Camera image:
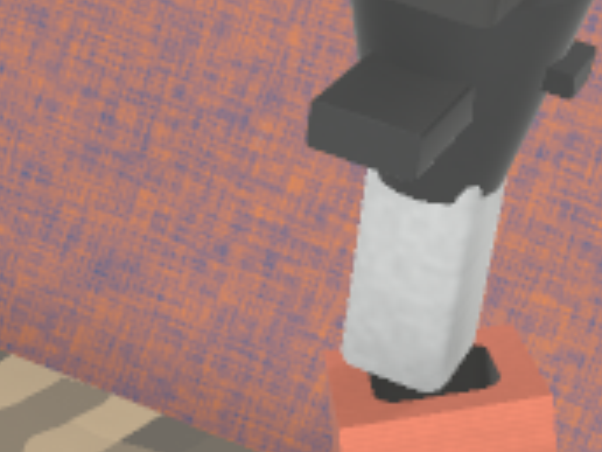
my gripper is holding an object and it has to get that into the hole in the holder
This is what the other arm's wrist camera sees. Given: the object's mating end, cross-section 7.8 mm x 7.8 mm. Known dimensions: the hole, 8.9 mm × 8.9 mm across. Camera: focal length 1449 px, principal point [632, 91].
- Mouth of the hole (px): [432, 371]
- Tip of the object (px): [408, 349]
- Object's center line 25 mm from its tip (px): [461, 39]
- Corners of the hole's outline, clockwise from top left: [363, 358], [483, 340], [505, 385], [376, 406]
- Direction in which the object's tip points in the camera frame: [-0.20, 0.87, 0.45]
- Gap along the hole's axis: 1.8 mm
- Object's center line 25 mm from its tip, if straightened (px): [378, 2]
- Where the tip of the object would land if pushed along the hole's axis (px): [410, 372]
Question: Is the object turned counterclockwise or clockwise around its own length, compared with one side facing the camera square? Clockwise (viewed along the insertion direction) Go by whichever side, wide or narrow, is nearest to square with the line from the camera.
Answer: Clockwise
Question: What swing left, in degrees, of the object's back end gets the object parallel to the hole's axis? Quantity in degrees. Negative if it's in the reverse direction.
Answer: 12
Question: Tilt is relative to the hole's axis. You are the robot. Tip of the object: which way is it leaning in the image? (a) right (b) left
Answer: b
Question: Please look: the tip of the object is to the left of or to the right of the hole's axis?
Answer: Left
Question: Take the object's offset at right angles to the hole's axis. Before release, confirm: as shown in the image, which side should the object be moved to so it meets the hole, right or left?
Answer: Right
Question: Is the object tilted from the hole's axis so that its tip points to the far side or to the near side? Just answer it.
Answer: Far side
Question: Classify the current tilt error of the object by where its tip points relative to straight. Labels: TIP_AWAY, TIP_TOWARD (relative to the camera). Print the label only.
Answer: TIP_AWAY
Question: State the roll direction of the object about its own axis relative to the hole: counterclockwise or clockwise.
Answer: Clockwise
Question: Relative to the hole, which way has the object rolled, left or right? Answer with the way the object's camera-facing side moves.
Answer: Left
